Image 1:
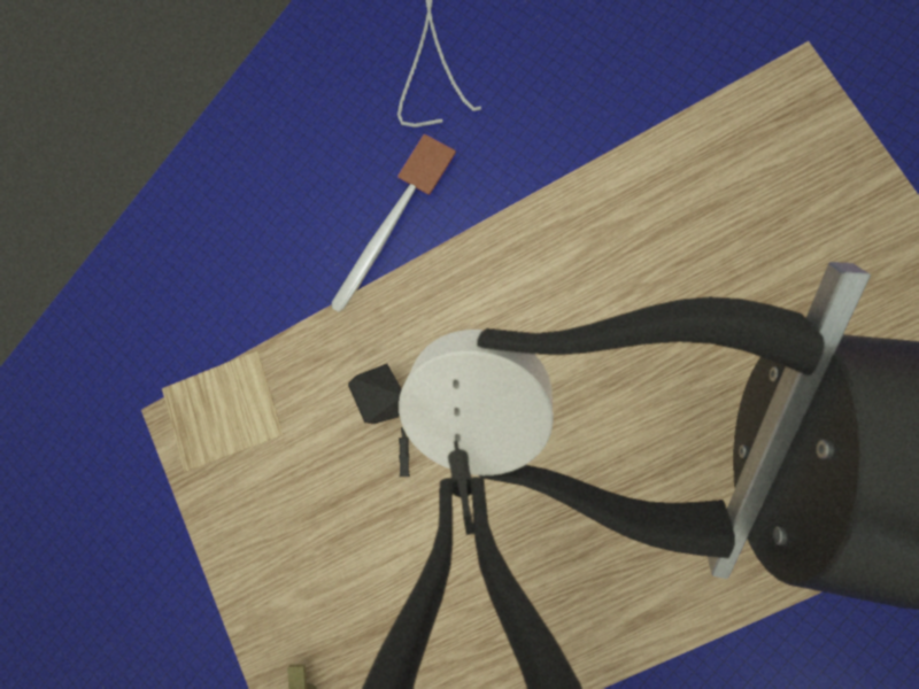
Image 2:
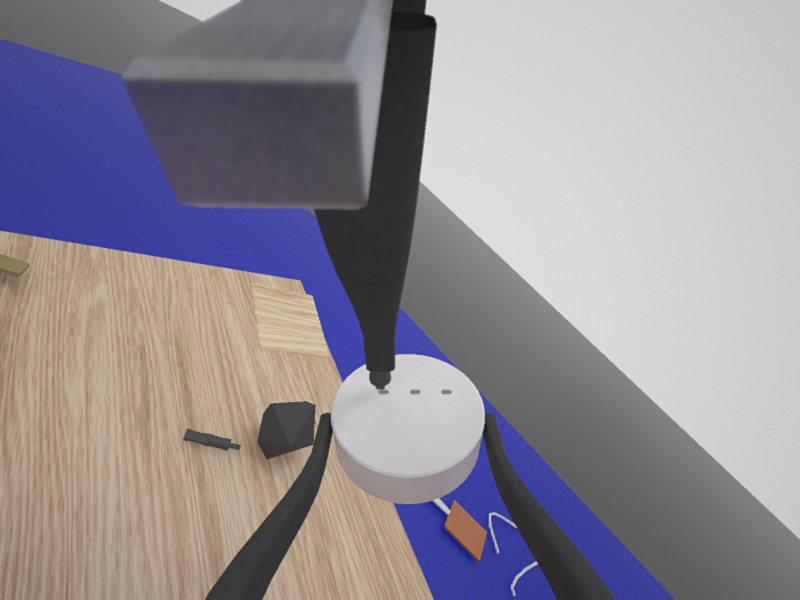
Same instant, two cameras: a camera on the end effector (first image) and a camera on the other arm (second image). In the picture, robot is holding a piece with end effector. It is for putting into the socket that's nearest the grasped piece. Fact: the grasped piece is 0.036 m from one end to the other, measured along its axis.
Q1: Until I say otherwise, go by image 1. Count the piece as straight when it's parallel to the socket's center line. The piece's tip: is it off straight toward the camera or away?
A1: Away, by 6°.
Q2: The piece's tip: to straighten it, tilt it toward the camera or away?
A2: Toward, by 6°.
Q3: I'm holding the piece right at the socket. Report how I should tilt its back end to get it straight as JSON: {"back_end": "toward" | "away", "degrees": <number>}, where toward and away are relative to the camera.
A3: {"back_end": "away", "degrees": 6}
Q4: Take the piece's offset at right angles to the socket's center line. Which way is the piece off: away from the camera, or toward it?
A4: away
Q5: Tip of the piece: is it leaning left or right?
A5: Left.
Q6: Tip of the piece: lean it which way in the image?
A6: Right
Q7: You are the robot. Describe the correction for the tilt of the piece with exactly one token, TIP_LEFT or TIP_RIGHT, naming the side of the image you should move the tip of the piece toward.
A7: TIP_RIGHT
